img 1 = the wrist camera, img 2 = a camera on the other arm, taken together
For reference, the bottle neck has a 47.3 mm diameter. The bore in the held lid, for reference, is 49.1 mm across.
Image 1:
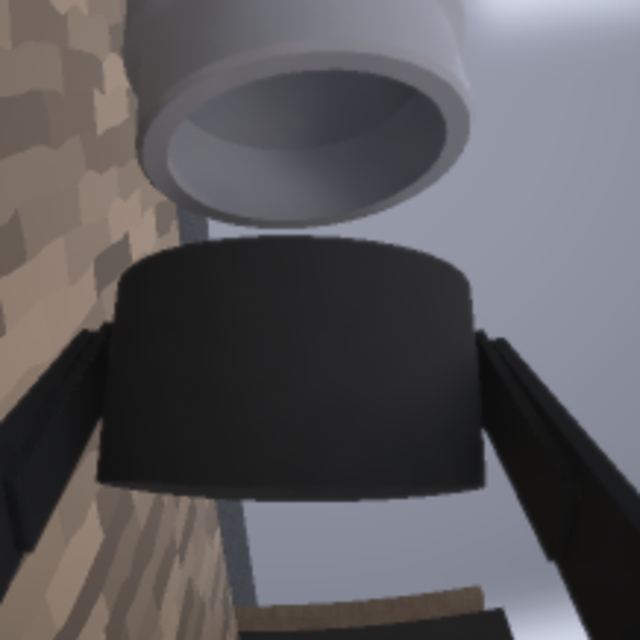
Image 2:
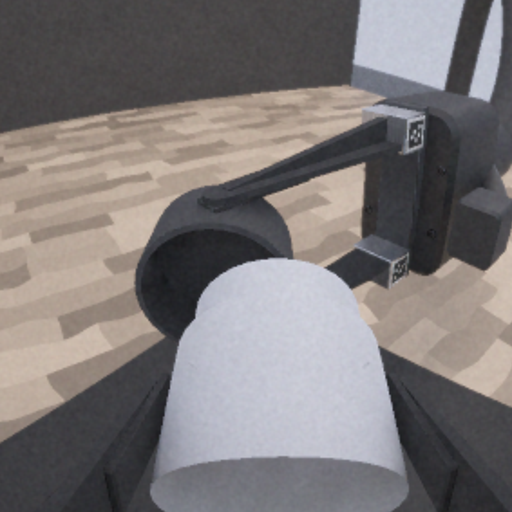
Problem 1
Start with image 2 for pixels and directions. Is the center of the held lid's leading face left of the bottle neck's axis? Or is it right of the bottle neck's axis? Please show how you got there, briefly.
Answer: Leading end at [214, 295], bottle neck at [277, 320]
Gap along the axis ≈ 13.9 mm
Pushed straight on, it lands at [209, 326]
Its miss has a component of 67.3 px left
Scale that way ≈ 3.4 px/mm
Offset = 67.3 / 3.4 = 19.8 mm
=> left

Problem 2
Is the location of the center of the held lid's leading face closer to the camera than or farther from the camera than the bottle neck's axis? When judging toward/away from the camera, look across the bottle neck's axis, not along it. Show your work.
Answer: Image 2: leading end at [214, 295], bottle neck at [277, 320]
Image 1: leading end at [293, 303], bottle neck at [308, 157]
Let g be the gap along the axis, d the offset away from image 2's camera, and s the offset to the right in image 2
s ≈ -19.8 mm
In image 2 it looks 8.0 mm out along the axis: 0.72 g - 0.69 d - 0.08 s = 8.0
In image 1 it looks -4.8 mm across the axis (right is positive): -1.0 d - 0.01 s = -4.8
Solving: g = 13.7 mm, d = 5.0 mm
=> farther

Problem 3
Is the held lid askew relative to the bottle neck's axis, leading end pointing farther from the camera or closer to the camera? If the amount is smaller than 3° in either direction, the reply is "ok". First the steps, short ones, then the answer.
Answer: Leading end at [214, 295]
20 mm back along its center line: [219, 263]
If it were straight, that would be at [220, 258]
The difference has a component of 4.4 px farther from the camera
At about 2.16 px/mm, that's 4.4 / 2.16 = 2.0 mm
Its rear end leans asin(2.0 / 20) = 6° that way, so its leading end points closer to the camera
=> closer

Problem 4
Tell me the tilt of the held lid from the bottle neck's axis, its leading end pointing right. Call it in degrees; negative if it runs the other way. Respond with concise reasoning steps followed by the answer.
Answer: Leading end at [214, 295]
20 mm back along its center line: [219, 263]
If it were straight, that would be at [220, 258]
The difference has a component of 0.6 px left
At about 2.75 px/mm, that's 0.6 / 2.75 = 0.2 mm
Its rear end leans asin(0.2 / 20) = 1° that way, so its leading end points right
=> 1
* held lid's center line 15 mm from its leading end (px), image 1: [292, 398]
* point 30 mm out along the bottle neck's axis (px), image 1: [333, 371]
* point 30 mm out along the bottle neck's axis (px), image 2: [276, 258]
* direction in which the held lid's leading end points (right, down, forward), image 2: [0.02, 0.39, -0.92]
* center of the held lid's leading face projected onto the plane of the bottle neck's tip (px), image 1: [286, 223]
